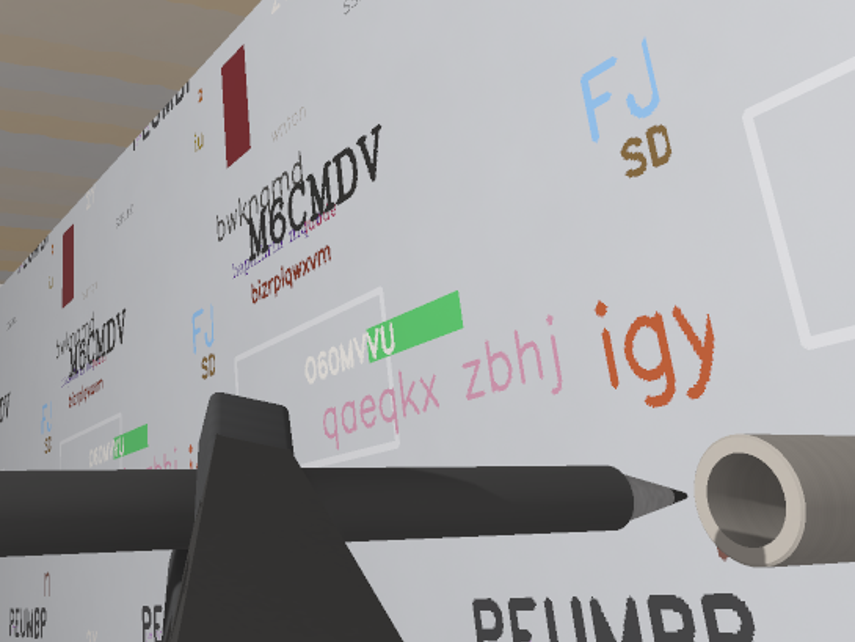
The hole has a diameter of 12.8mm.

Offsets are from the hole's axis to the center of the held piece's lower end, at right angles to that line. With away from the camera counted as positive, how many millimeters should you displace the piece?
-1.0 mm
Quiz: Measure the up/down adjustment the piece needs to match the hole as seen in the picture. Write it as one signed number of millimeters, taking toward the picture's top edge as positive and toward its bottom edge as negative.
-0.7 mm
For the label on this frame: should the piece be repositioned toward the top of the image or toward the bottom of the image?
Bottom
